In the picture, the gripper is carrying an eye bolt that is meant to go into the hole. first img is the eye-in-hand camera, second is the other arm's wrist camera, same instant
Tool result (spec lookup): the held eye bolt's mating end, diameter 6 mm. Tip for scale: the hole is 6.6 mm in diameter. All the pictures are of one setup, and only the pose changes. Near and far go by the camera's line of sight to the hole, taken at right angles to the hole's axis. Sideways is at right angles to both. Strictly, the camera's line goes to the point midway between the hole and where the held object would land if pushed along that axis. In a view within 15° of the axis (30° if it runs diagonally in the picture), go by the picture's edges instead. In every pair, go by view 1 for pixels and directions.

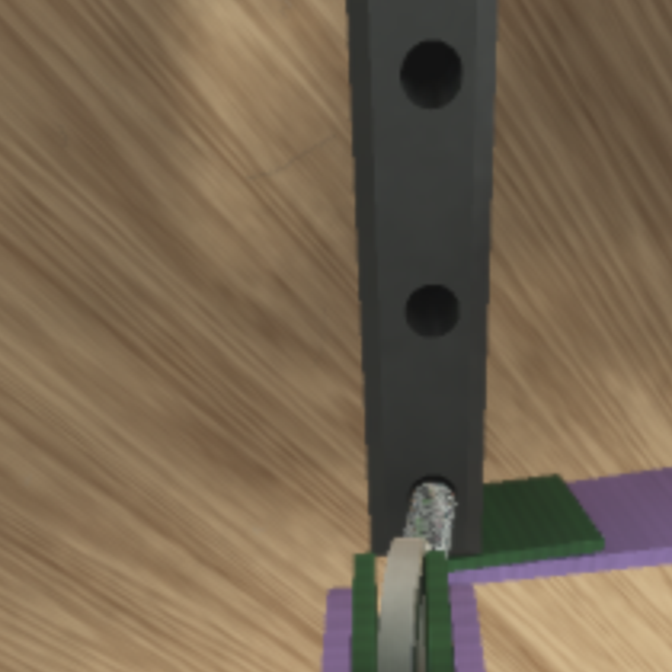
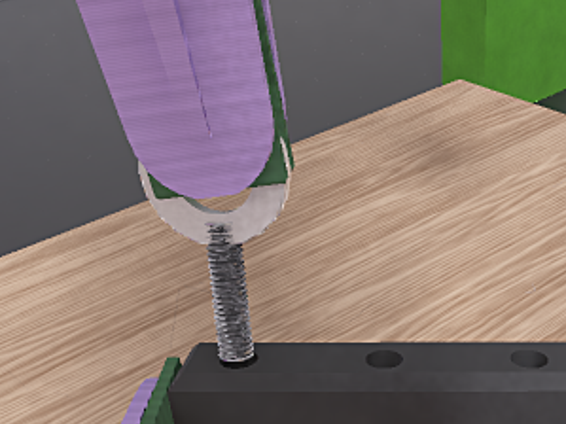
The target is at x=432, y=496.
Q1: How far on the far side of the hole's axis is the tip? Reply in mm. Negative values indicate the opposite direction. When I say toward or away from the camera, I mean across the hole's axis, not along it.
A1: 0.3
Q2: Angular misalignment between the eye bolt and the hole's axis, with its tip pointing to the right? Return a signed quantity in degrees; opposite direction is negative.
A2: 7.9
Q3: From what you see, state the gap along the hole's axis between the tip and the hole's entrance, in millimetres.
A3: 0.7 mm

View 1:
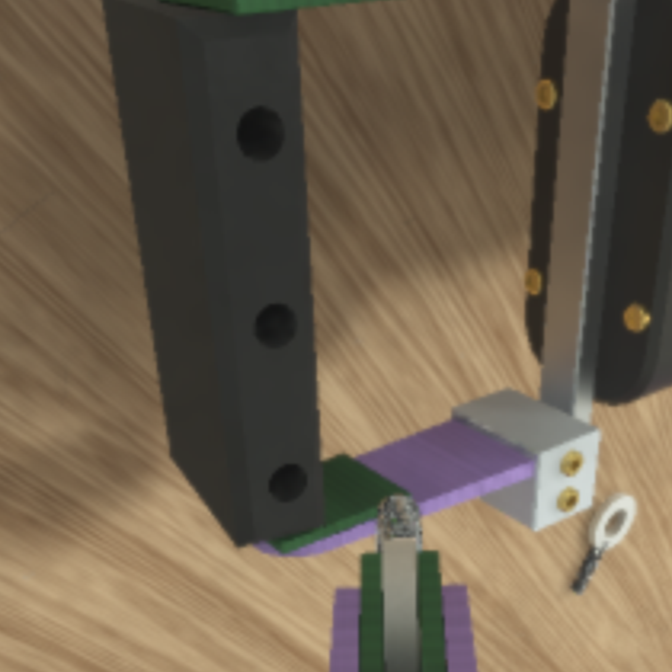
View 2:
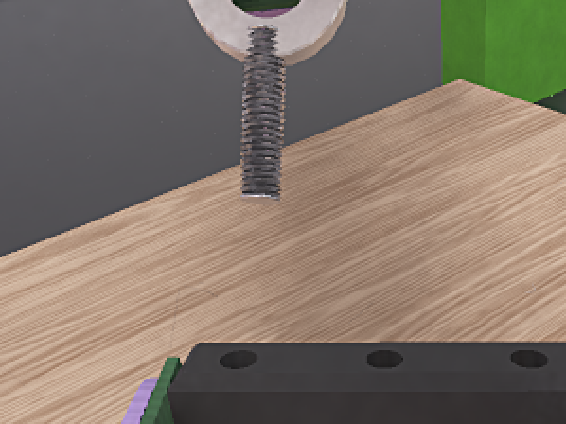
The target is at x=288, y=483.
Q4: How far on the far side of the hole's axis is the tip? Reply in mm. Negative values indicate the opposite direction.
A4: -3.6
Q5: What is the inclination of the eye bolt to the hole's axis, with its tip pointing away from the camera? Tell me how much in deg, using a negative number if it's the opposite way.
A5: 18.5
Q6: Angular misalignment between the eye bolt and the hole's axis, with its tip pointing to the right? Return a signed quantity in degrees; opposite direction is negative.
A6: 19.5
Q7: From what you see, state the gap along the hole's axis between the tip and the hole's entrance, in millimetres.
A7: 28.6 mm
